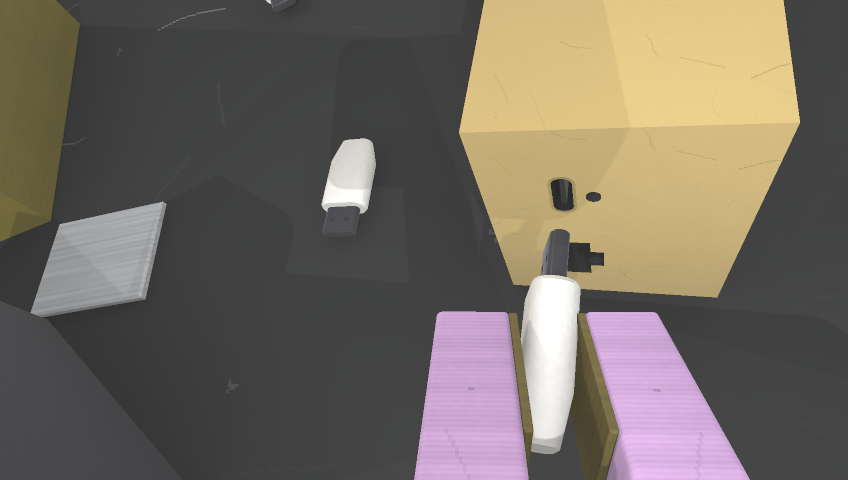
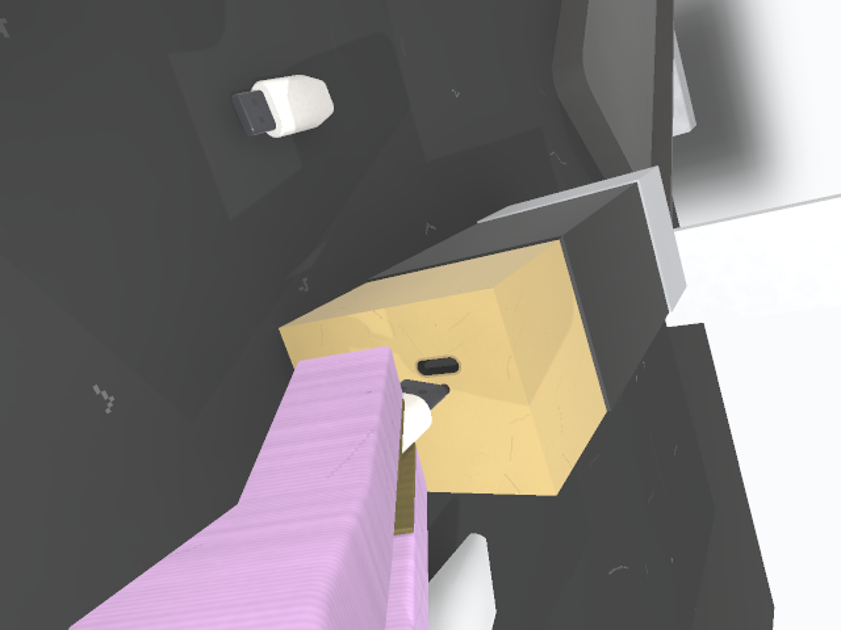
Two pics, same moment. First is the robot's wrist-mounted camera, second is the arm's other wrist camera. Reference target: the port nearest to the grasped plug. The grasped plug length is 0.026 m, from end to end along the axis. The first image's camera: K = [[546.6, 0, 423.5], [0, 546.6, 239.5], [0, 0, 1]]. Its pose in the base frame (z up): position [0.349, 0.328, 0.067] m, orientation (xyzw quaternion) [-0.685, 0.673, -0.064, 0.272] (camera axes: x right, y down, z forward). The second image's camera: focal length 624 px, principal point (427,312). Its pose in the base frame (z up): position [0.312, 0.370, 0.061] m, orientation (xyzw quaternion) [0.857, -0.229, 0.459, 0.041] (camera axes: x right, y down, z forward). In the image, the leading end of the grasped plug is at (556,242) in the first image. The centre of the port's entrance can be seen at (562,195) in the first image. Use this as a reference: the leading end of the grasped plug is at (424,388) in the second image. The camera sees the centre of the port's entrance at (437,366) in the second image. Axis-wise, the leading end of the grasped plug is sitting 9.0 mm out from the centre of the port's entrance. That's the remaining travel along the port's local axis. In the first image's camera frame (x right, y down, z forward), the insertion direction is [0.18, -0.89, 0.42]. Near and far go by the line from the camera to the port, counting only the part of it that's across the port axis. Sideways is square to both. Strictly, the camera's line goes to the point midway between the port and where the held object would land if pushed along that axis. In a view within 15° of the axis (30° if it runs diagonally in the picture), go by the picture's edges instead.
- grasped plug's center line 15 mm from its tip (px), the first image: (546,353)
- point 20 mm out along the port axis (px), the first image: (550,329)
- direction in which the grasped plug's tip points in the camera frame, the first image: [0.18, -0.89, 0.42]
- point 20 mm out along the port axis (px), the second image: (370,421)
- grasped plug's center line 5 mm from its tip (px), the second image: (407,402)
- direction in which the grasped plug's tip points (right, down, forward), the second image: [0.51, -0.34, 0.79]
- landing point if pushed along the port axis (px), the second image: (451,365)
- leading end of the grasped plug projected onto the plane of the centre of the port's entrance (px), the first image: (561,184)
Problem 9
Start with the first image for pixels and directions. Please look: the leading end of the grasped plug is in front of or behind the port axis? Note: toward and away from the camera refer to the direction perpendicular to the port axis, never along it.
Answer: in front
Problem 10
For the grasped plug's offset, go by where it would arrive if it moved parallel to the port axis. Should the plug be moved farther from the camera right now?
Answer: Yes
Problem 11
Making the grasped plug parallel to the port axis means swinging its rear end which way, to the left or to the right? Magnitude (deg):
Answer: 0°
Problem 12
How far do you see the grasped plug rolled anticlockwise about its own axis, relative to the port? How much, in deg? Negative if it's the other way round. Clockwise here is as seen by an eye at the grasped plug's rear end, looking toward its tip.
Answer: -14
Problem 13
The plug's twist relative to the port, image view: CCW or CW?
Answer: CW
